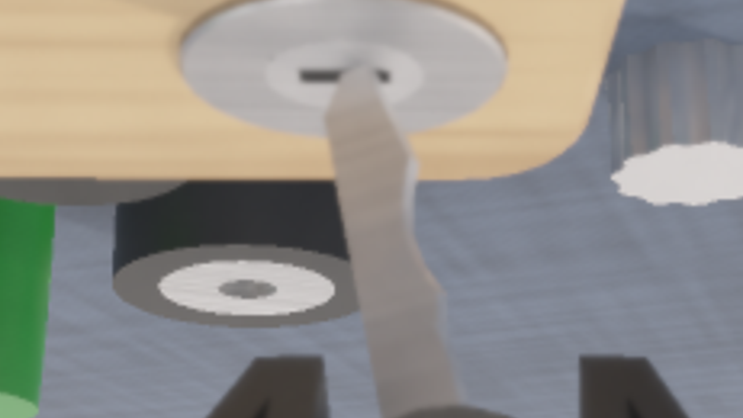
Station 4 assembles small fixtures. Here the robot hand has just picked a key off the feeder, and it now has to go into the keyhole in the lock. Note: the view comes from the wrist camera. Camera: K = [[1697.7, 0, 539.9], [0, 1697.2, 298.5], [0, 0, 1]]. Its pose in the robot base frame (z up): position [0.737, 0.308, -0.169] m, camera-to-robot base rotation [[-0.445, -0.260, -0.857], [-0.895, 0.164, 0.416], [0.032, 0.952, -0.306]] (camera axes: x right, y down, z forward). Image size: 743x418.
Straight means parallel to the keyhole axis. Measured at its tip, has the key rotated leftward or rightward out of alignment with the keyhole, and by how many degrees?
Leftward, 11°
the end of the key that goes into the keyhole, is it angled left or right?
left
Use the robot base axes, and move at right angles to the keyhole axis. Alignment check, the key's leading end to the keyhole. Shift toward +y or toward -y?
+y
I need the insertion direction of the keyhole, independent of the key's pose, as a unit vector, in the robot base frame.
[0.00, 0.00, -1.00]
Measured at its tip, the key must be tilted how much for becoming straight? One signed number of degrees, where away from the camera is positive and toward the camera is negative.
+5°
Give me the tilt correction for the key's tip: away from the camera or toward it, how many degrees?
Away from the camera, 5°
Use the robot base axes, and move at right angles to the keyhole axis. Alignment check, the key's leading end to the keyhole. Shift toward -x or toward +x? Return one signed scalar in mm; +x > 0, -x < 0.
-0.8
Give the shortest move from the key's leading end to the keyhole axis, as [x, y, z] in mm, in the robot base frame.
[-0.8, 1.8, 0.0]
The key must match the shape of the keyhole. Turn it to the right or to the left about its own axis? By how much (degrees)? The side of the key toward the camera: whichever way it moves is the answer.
Right, 27°
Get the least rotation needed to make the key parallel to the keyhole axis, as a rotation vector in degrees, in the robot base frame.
[-6, 10, 0]
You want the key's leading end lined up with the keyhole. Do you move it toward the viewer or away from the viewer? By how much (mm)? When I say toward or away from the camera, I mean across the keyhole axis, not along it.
Away, 1.6 mm
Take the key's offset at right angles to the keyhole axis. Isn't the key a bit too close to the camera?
Yes
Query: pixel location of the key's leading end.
(358, 72)
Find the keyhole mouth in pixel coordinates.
(344, 75)
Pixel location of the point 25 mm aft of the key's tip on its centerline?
(419, 378)
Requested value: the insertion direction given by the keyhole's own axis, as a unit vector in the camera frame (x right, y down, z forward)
[-0.03, -0.95, 0.31]
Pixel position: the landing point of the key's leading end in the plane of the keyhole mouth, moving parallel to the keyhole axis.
(358, 67)
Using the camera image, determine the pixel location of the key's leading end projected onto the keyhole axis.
(344, 80)
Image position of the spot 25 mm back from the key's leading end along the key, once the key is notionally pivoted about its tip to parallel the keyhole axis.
(358, 378)
